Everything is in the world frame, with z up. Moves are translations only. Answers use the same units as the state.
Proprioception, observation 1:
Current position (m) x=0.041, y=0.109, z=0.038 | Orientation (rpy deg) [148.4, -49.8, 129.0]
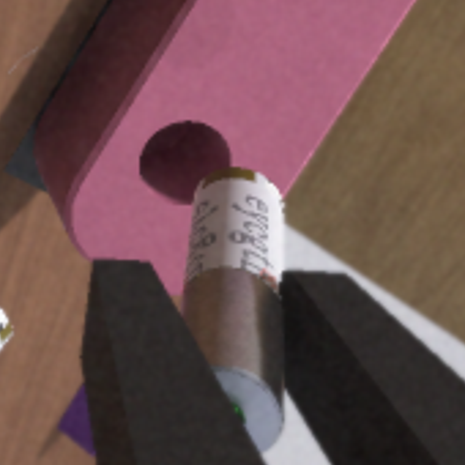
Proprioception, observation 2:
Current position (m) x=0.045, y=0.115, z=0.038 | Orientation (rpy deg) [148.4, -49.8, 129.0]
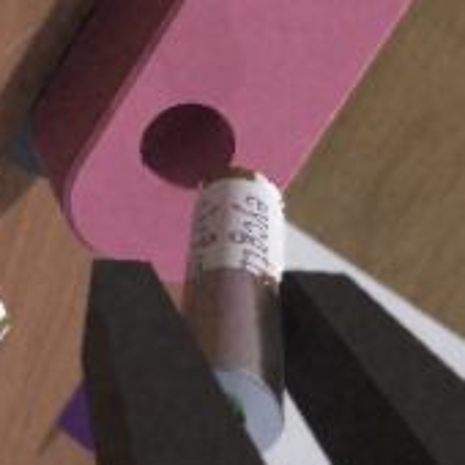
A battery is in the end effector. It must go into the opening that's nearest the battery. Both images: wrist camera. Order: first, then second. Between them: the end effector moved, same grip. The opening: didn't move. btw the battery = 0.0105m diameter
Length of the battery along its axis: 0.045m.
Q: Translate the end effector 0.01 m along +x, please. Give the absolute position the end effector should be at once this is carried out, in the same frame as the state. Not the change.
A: x=0.055, y=0.115, z=0.038
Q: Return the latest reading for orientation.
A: [148.4, -49.8, 129.0]
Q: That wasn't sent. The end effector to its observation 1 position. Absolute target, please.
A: x=0.041, y=0.109, z=0.038
